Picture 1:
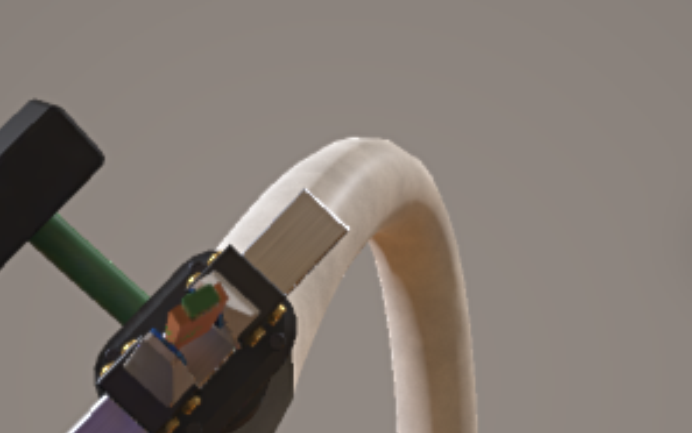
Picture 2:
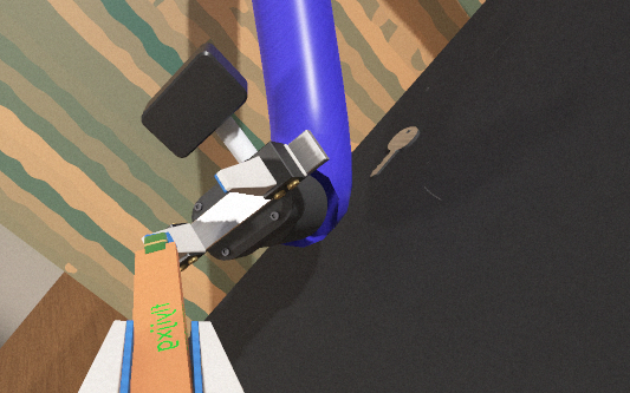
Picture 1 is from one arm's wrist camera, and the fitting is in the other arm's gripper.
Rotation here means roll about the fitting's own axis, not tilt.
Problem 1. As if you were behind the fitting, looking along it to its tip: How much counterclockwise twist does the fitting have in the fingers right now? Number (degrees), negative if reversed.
16

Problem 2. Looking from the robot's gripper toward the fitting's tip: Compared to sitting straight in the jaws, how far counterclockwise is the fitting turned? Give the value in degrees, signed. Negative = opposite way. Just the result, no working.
16
